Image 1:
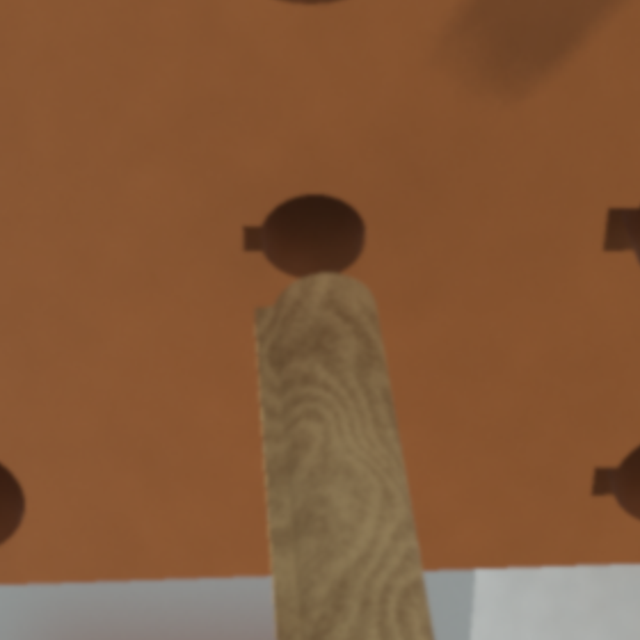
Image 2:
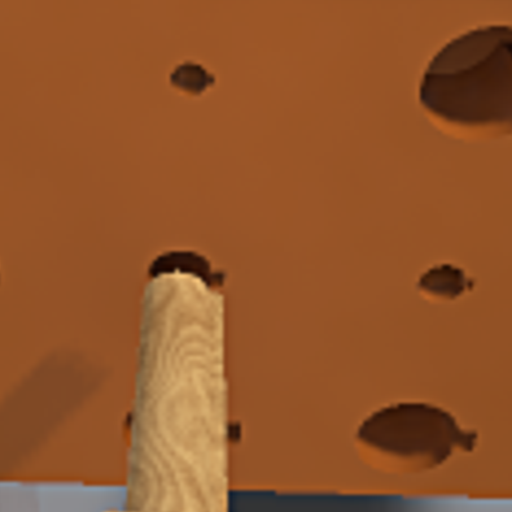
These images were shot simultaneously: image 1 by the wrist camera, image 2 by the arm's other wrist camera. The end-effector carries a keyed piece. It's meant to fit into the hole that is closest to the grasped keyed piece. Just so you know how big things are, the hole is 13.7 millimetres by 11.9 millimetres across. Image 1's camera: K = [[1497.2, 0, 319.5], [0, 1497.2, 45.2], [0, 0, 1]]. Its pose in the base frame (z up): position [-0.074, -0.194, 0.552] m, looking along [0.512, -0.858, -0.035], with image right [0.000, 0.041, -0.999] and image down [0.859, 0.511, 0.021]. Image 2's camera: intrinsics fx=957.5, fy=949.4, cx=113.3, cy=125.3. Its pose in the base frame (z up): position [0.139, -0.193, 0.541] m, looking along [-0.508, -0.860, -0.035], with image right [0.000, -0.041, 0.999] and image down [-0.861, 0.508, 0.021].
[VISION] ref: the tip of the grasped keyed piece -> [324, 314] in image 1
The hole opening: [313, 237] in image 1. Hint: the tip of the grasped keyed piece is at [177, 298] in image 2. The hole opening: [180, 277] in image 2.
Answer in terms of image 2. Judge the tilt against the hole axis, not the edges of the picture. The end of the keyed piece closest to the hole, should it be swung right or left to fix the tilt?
It should be swung left.

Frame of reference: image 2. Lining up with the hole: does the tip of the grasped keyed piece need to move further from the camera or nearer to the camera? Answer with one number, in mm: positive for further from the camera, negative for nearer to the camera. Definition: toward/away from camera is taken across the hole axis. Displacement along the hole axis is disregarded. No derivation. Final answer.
3

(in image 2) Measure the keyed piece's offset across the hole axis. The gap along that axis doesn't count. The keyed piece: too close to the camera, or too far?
Too close
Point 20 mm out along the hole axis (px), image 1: [320, 362]
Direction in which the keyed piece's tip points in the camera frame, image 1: [-0.08, -0.51, 0.86]
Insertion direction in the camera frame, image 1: [-0.04, -0.51, 0.86]
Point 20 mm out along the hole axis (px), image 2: [182, 357]
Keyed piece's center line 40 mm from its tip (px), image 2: [169, 498]
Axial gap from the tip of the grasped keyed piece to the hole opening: 9 mm
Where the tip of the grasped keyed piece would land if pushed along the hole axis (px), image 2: [176, 263]
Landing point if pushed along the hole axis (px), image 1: [320, 258]

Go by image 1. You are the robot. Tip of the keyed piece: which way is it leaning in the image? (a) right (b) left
b

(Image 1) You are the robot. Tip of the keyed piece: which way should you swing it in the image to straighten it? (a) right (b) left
a

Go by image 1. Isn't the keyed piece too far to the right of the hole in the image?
Yes

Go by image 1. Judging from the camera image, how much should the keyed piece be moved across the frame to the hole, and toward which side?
1 mm toward the left
